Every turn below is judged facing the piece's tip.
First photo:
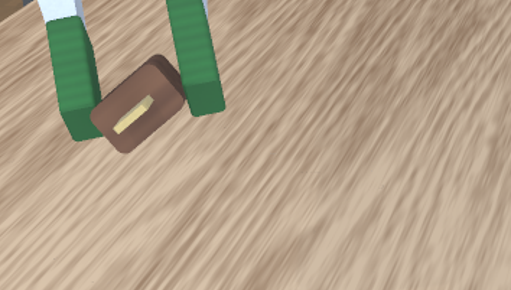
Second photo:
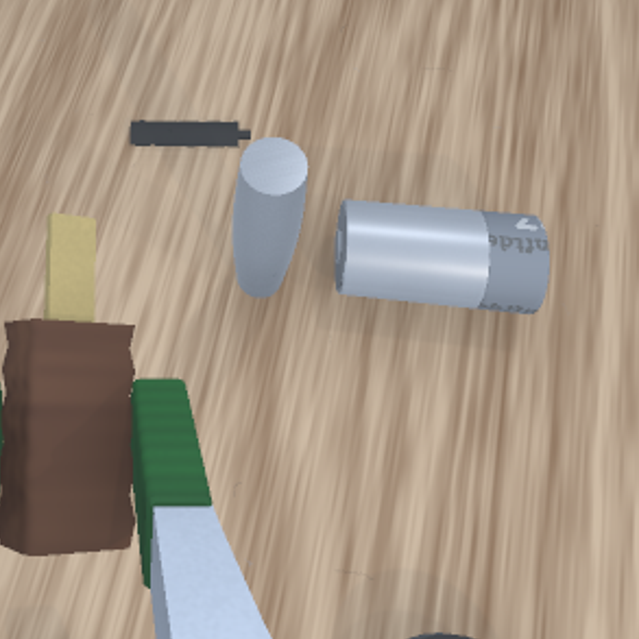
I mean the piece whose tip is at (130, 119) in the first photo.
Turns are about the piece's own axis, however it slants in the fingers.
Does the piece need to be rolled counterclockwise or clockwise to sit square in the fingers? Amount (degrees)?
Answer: 28 deg clockwise

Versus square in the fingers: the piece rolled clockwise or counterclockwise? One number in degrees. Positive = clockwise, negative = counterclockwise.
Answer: -28
